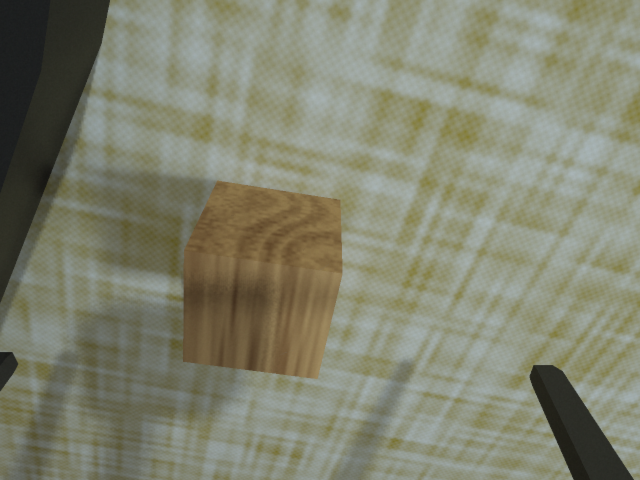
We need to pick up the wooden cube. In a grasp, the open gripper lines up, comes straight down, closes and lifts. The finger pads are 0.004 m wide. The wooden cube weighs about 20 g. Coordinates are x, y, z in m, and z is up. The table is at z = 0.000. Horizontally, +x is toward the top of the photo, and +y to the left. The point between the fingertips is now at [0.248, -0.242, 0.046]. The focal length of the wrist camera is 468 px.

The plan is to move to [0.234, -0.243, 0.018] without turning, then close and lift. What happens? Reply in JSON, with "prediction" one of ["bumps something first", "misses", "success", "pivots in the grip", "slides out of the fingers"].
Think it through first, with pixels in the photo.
Open fingertips: [99, 315] and [480, 323]
Their height above the table: 0.018 m
Way in: clear.
The fingers overlap it by 0.014 m from their tips.
Width at the pads: 0.031 m
Once gripped, the pads press on it head-on.
Weight: about 20 g
Center of mass: [265, 276], 0.014 m horizontally from the middle of where it's gripped
The pads can hold that.
Answer: {"prediction": "success"}

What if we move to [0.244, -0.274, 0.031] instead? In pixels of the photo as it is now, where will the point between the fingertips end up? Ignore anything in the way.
[423, 328]

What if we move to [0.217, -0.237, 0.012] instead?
[271, 348]
